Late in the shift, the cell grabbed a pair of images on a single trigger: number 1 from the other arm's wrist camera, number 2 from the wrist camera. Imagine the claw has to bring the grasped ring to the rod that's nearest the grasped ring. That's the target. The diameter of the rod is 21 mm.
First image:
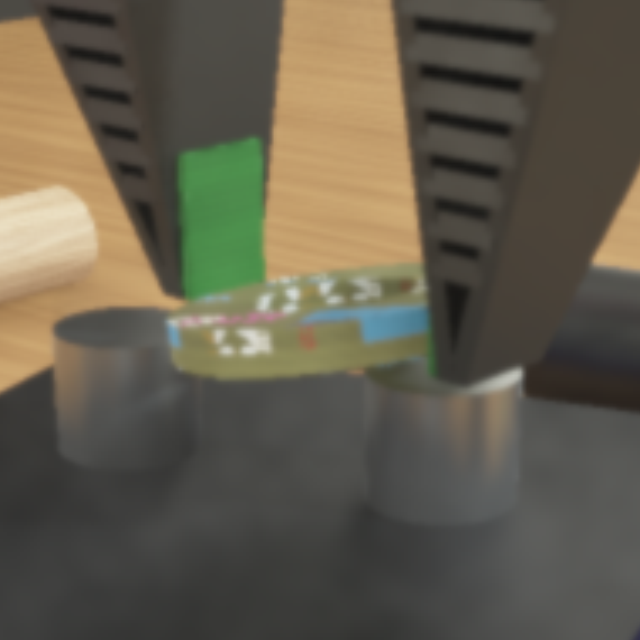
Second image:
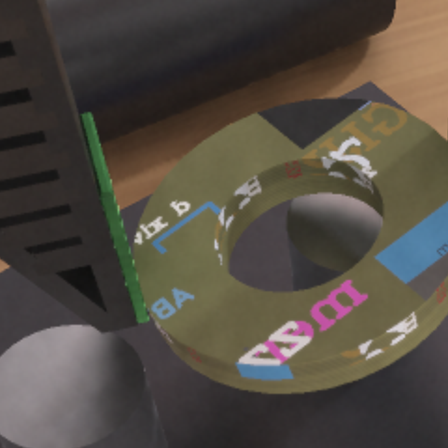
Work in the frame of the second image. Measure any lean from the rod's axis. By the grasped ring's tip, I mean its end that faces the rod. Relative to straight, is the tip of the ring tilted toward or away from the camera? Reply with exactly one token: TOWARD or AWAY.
AWAY
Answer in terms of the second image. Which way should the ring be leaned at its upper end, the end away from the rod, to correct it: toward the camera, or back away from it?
Back away from it
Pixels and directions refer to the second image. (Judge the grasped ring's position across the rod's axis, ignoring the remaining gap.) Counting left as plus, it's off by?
7.2 mm
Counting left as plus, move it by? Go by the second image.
-7.2 mm
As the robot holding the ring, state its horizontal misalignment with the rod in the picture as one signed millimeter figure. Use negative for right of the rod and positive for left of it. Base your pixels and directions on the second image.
+7.2 mm
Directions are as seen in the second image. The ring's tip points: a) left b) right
b
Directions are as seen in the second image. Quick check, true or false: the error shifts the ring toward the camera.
True
